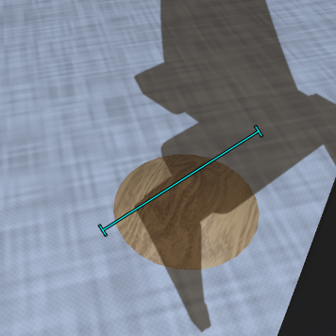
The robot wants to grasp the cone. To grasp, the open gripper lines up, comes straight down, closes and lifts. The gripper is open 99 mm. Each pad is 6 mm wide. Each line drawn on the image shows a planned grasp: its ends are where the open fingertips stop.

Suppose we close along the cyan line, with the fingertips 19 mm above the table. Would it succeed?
No.
